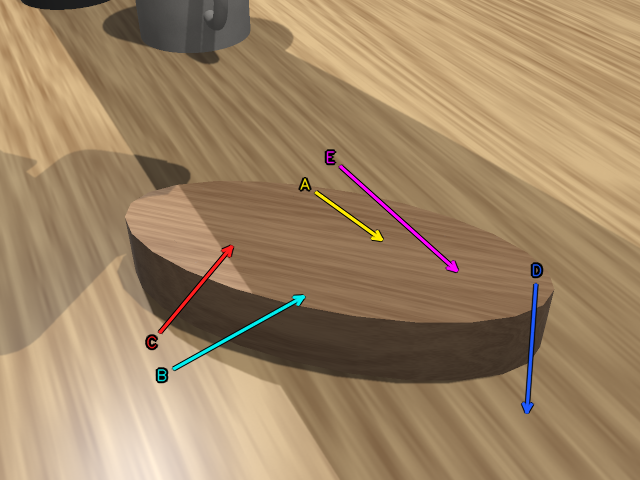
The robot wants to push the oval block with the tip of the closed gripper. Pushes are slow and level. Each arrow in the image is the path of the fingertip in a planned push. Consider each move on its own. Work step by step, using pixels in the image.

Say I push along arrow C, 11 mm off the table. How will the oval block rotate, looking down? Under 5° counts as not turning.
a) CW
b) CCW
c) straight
Center of mass: (325, 271)
Path: (160, 331) to (231, 247)
Looking along the push, its line passes 50 mm left of the center of mass.
Pushing on the left turns it clockwise.
Answer: a

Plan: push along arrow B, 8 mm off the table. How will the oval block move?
Center of mass: (325, 271)
Path: (174, 368) to (303, 296)
Looking along the push, its line passes 1 mm left of the center of mass.
That leaves almost no lever to turn it.
Answer: It slides along with almost no turn.
